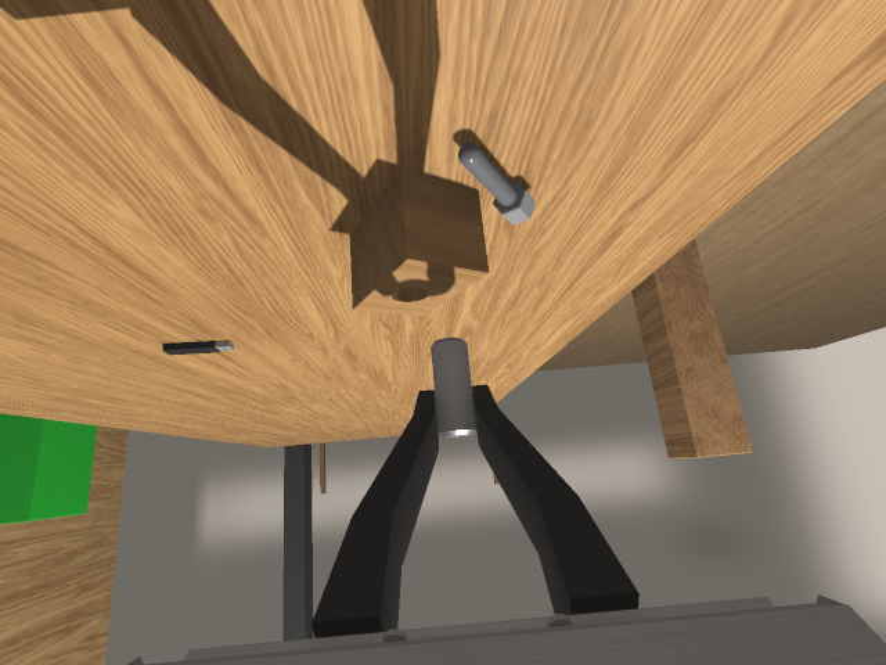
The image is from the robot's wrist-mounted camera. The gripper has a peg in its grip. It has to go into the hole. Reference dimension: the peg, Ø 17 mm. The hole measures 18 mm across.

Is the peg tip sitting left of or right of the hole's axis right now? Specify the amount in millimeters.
right, 16.1 mm

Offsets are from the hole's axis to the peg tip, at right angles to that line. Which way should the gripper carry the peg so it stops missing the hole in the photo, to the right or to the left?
It should carry it to the left.

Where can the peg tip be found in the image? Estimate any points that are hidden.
[448, 341]

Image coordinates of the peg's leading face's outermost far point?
[448, 344]

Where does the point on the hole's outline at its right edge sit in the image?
[429, 293]

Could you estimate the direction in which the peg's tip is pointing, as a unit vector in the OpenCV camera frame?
[-0.09, -0.96, 0.28]

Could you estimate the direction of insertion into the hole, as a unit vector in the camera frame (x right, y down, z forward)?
[-0.09, -0.96, 0.28]

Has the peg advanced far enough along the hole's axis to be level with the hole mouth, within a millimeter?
no

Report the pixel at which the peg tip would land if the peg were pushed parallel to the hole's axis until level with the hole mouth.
[443, 292]

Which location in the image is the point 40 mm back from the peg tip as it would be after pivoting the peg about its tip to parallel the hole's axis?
[457, 428]
